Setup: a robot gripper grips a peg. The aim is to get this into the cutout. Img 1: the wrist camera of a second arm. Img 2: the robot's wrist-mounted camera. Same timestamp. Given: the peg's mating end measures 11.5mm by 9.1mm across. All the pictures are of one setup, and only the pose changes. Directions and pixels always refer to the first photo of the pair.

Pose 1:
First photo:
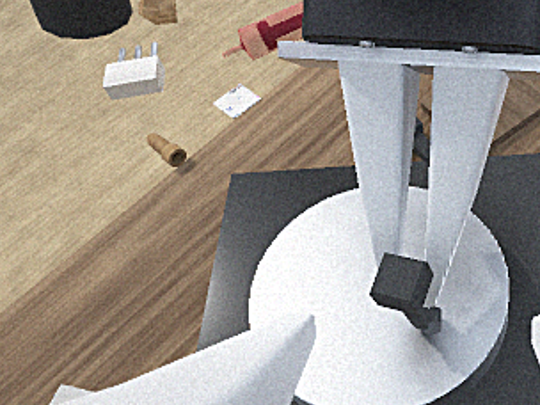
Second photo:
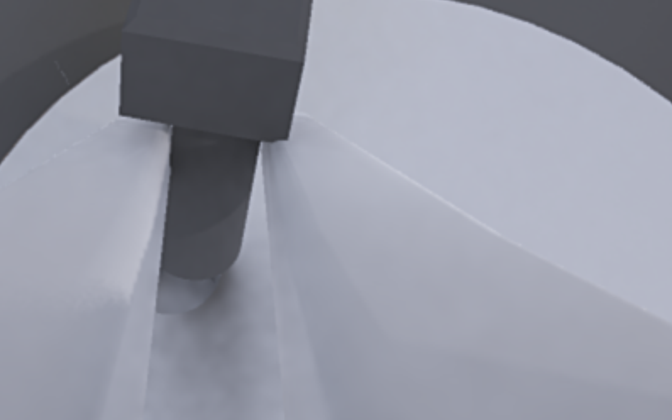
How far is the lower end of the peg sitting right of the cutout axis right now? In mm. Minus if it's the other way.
-3.0
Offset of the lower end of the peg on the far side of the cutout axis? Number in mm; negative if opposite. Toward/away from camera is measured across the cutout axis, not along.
0.0
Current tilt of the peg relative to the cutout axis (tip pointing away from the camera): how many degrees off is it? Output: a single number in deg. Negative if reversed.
+6.9
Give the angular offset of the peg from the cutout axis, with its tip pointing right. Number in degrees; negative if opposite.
+7.9
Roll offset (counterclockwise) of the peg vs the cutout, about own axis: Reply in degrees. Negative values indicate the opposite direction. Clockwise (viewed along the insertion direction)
-20.0

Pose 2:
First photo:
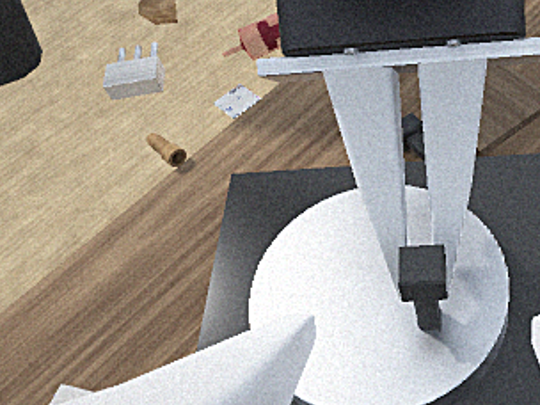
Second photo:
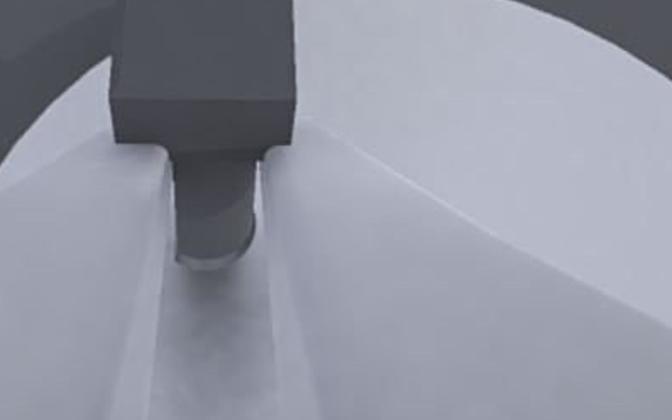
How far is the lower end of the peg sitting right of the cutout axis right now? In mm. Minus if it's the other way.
0.0
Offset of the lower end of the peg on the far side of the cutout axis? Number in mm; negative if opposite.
0.0
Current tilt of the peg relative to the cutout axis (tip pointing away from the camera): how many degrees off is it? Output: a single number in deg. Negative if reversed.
0.0
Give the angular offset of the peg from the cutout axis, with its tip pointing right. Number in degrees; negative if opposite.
0.0
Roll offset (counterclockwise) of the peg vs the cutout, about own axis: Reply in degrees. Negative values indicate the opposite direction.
0.0

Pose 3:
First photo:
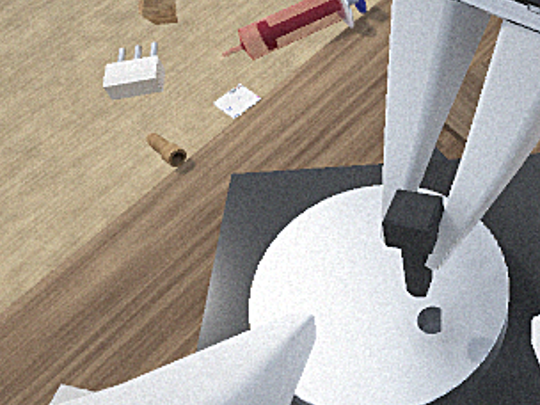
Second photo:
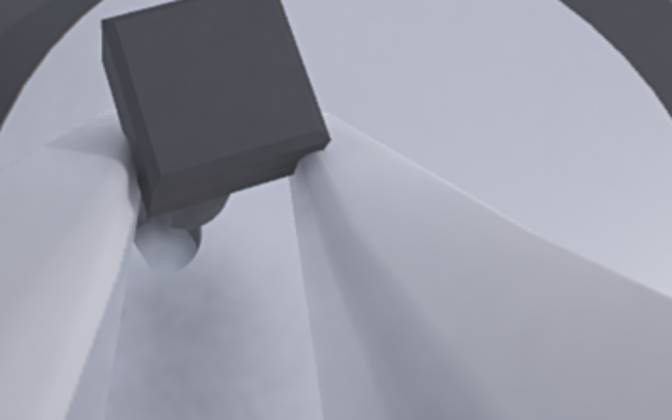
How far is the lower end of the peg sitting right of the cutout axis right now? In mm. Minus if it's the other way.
-1.6
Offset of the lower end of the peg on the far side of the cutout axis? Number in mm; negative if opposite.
+3.0
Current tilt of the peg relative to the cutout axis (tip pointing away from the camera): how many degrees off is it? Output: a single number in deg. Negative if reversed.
-7.5
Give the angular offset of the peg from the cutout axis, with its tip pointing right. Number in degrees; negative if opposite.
-3.2
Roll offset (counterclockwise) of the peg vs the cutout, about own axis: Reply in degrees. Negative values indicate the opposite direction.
-16.0
